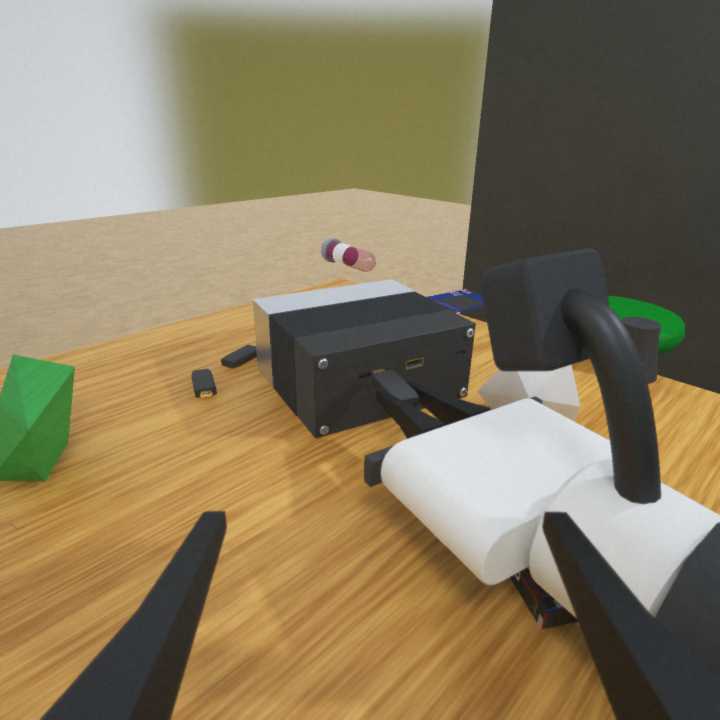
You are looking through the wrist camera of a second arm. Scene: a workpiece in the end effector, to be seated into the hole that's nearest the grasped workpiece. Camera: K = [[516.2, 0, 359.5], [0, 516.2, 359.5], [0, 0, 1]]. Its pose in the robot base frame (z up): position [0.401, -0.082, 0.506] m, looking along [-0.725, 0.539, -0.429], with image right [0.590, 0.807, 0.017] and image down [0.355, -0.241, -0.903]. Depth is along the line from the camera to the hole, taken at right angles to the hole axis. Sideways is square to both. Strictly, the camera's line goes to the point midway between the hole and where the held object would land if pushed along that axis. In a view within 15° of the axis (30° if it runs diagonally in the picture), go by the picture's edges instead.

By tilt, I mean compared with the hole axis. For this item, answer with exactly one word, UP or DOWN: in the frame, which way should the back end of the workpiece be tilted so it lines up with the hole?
UP

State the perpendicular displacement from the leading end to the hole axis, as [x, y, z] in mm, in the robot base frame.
[-0.7, -4.9, -4.2]
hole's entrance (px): (365, 375)

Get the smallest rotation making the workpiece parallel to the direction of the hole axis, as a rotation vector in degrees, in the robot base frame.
[0, -2, 4]
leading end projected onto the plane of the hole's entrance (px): (372, 367)

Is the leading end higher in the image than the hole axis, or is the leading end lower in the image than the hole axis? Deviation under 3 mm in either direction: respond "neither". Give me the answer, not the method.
higher

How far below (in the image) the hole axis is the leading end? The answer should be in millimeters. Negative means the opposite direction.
-6.5

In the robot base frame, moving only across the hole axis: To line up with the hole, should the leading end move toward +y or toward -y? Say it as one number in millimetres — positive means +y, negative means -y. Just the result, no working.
-4.9

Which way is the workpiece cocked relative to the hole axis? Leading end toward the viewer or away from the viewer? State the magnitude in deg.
2° away

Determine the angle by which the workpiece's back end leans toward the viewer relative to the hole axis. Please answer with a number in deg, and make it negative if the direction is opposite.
2

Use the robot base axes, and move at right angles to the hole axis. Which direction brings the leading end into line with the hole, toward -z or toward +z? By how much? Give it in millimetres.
4.2 mm -z
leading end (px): (377, 371)
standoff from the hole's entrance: 6.5 mm
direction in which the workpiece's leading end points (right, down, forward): [-0.41, -0.42, 0.81]

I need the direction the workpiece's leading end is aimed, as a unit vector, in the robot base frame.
[-0.98, 0.21, 0.03]
